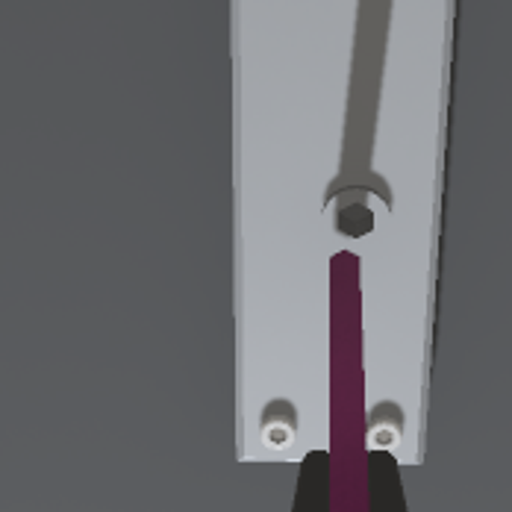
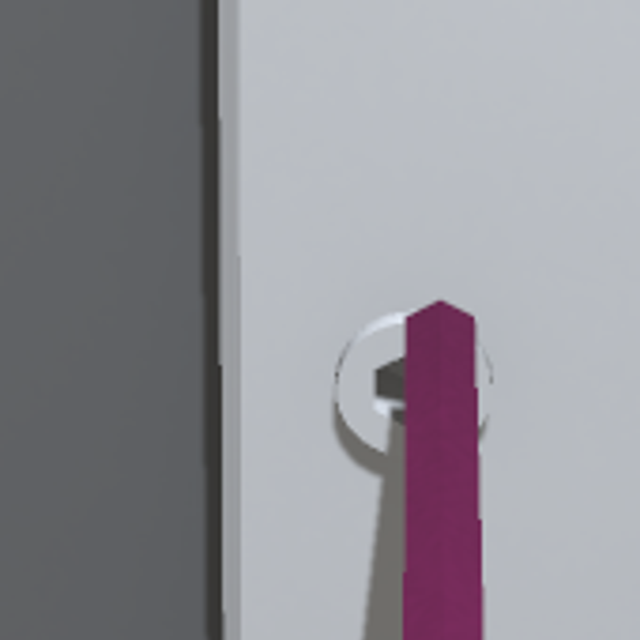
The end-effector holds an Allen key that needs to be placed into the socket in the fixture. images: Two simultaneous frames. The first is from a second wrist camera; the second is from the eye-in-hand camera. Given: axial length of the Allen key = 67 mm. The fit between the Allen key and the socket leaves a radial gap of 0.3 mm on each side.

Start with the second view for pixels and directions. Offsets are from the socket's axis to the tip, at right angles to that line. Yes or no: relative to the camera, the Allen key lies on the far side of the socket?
No
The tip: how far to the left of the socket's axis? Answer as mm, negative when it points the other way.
-1.4
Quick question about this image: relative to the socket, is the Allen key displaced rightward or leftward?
It's displaced rightward.
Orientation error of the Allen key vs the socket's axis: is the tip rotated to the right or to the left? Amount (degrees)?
0°
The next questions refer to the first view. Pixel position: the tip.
(345, 263)
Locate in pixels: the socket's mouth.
(356, 220)
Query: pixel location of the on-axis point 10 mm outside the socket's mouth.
(357, 257)
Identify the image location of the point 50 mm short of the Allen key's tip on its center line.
(349, 506)
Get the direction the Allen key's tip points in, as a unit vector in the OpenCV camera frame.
[0.00, -0.54, 0.84]
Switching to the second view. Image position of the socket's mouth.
(414, 390)
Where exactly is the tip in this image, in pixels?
(440, 332)
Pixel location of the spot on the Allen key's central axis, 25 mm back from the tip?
(443, 604)
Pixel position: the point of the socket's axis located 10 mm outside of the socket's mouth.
(414, 492)
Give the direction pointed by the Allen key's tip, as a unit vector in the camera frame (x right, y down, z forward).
[0.00, -0.59, 0.81]
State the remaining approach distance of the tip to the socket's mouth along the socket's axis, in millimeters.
2.1 mm
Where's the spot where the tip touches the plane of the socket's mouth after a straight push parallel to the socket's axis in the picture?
(439, 312)
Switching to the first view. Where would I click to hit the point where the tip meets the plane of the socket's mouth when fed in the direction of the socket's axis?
(344, 256)
